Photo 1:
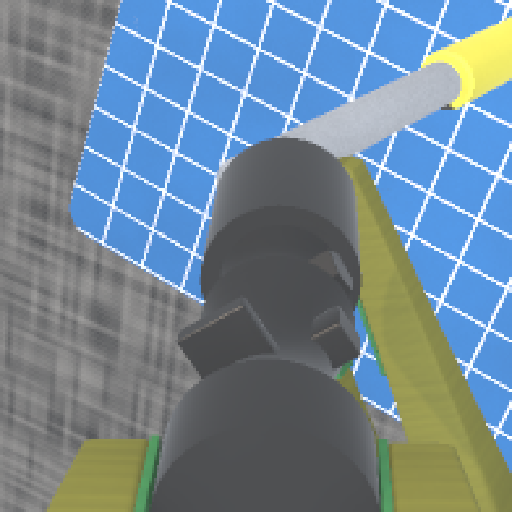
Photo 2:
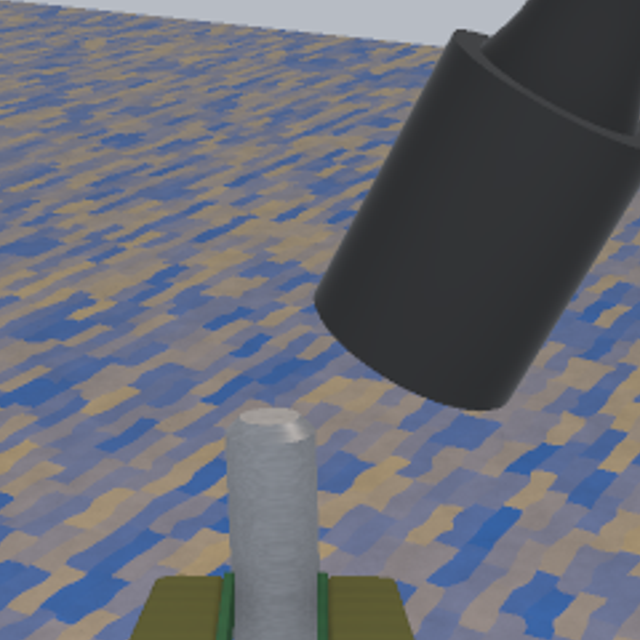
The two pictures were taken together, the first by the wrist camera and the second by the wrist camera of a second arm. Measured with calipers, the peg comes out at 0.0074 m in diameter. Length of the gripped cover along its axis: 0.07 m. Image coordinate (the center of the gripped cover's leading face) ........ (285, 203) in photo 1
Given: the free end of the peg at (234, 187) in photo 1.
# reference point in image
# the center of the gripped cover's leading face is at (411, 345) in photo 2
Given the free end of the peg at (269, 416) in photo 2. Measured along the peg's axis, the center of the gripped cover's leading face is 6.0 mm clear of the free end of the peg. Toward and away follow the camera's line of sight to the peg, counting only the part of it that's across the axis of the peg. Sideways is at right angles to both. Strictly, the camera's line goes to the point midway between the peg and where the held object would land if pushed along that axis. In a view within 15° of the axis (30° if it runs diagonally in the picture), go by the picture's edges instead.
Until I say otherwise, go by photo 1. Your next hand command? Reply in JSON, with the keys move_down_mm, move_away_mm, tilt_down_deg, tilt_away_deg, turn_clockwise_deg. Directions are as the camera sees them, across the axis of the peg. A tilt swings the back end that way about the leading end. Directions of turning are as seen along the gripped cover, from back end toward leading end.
{"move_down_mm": -4.9, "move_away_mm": 10.5, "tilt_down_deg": -17, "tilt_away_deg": 25, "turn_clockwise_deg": 0}
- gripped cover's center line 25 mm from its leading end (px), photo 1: (280, 288)
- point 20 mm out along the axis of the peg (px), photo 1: (143, 233)
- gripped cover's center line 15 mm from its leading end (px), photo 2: (504, 183)
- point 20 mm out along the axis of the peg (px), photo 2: (260, 169)
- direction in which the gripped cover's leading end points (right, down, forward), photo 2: [-0.44, 0.82, 0.37]
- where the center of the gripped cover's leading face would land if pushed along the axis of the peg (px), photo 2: (412, 419)
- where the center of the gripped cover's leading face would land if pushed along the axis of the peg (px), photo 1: (310, 190)
